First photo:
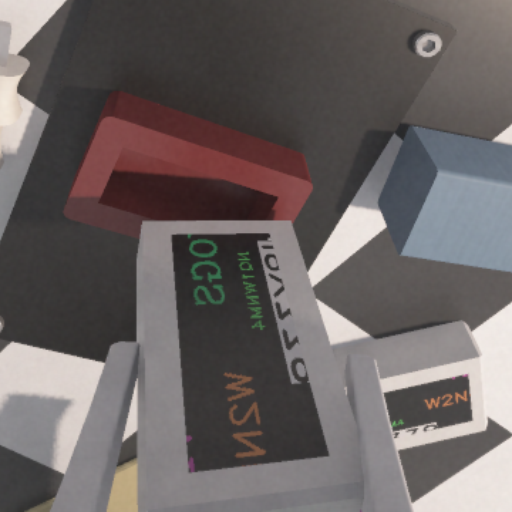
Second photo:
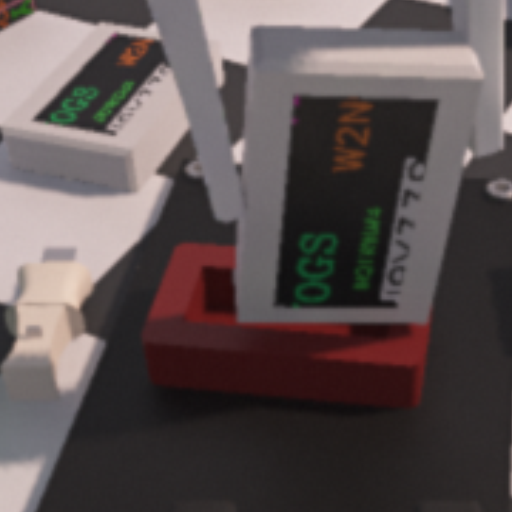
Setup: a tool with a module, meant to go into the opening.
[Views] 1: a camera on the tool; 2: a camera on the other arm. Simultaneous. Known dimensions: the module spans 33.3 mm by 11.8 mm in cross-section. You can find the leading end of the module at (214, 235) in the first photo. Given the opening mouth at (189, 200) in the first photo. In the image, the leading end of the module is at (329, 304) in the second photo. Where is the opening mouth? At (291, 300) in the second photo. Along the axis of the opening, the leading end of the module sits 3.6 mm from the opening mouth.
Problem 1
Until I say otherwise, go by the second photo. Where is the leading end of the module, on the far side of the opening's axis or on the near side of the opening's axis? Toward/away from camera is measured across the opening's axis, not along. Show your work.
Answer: The second photo: tip at (329, 304), opening at (291, 300)
The first photo: tip at (214, 235), opening at (189, 200)
Let g be the gap along the axis, d the offset away from the second photo's camera, and s the offset to the right in the second photo
s ≈ 6.8 mm
In the second photo it looks -1.1 mm out along the axis: 0.75 g + 0.66 d - 0.01 s = -1.1
In the first photo it looks 7.6 mm out along the axis: 0.65 g - 0.75 d + 0.13 s = 7.6
Solving: g = 3.7 mm, d = -5.8 mm
Answer: Near side
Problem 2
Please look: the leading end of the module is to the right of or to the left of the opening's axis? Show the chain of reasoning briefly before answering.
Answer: Tip at (329, 304), opening at (291, 300)
Gap along the axis ≈ 3.6 mm
Pushed straight in, it lands at (329, 320)
Its miss has a component of 37.5 px right
Scale that way ≈ 5.49 px/mm
Offset = 37.5 / 5.49 = 6.8 mm
Answer: Right
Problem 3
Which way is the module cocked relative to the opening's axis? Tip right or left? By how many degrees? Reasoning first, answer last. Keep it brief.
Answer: Tip at (329, 304)
50 mm back along its center line: (364, 62)
If it were straight, that would be at (322, 53)
The difference has a component of 41.5 px right
At about 6.75 px/mm, that's 41.5 / 6.75 = 6.1 mm
Its back end leans asin(6.1 / 50) = 7° that way, so its tip points left
Answer: 7° left
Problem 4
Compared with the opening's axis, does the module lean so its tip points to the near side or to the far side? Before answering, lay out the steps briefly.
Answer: If it were straight, the module would be seen about 49° from end-on
It's seen about 47° from end-on
Its back end leans 49 - 47 = 2° to the near side, so its tip points to the far side
Answer: Far side
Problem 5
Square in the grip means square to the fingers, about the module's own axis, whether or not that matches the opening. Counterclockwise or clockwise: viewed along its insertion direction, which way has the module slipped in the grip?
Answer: It has slipped clockwise in the grip.
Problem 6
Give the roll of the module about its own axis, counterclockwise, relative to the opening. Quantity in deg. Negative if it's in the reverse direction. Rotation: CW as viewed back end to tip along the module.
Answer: 14
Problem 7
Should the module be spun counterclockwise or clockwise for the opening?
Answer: Clockwise
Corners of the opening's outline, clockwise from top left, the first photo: (122, 147), (278, 197), (250, 247), (98, 203)
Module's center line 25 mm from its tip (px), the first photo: (230, 341)
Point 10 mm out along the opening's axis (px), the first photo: (188, 232)
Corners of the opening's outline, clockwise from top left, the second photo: (202, 265), (397, 281), (387, 338), (182, 320)
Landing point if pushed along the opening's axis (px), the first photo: (213, 223)
